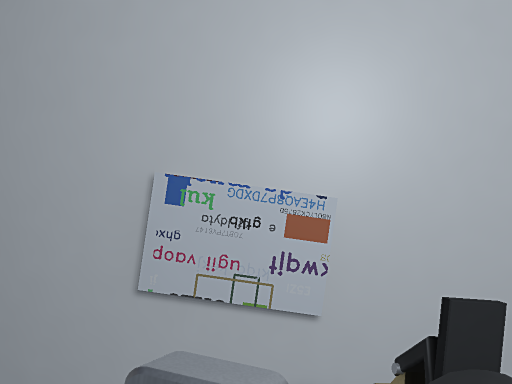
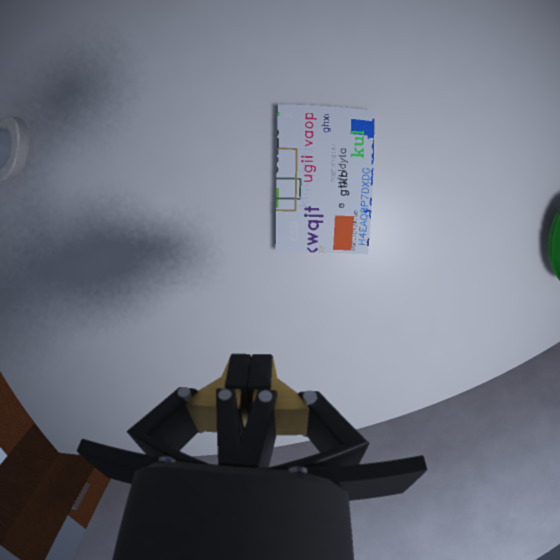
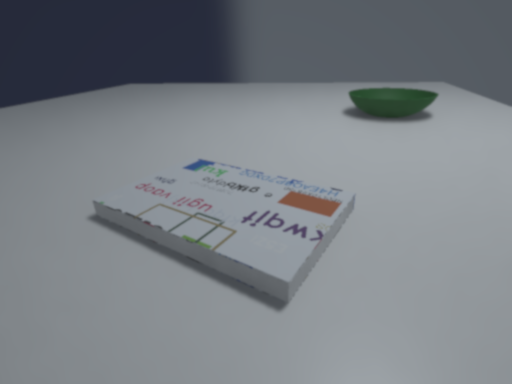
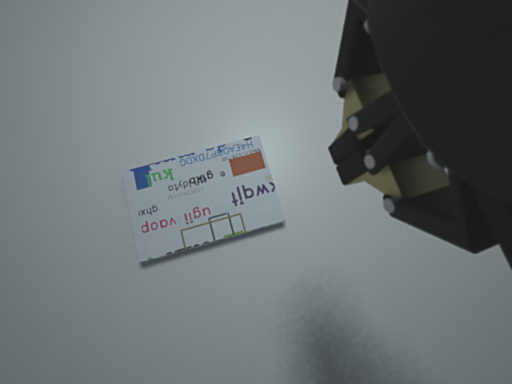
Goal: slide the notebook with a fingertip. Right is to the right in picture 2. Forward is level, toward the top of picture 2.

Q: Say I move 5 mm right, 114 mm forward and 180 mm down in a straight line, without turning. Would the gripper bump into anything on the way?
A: Yes
